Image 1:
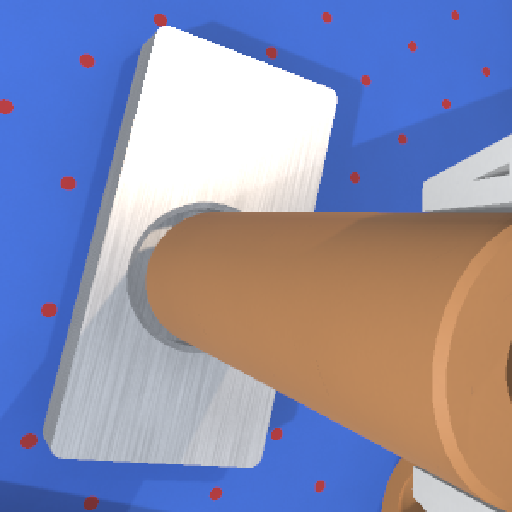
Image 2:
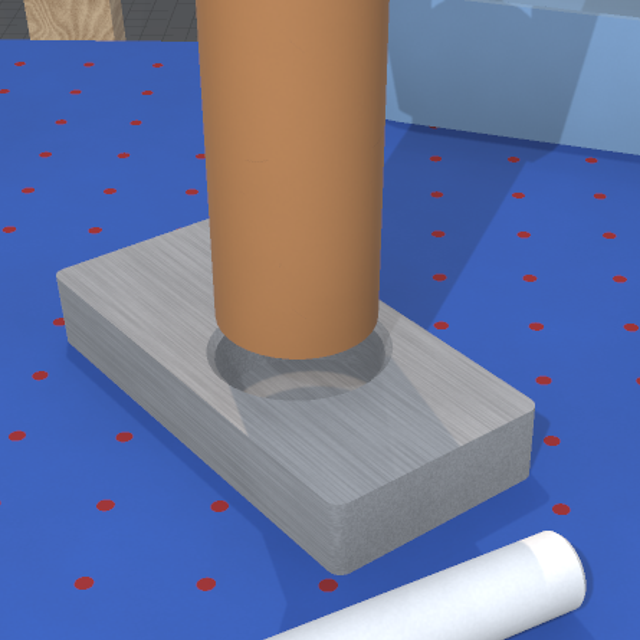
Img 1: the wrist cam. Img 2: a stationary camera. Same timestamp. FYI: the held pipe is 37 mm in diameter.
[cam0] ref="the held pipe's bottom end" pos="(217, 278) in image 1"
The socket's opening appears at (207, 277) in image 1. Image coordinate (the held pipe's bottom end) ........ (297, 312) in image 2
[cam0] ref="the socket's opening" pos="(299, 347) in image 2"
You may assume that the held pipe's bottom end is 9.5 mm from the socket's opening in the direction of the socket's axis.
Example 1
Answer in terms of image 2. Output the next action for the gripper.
It's lined up and straight, so slide it straight in.
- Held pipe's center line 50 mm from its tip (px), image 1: (289, 296)
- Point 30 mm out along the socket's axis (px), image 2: (294, 230)
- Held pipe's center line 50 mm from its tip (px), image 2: (294, 102)
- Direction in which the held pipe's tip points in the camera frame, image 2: [-0.04, 0.75, 0.66]
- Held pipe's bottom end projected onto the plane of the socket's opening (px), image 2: (298, 347)
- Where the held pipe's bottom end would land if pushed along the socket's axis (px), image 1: (206, 277)
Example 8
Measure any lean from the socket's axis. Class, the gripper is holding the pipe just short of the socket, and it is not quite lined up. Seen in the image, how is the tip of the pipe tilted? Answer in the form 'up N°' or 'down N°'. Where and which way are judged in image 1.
up 2°
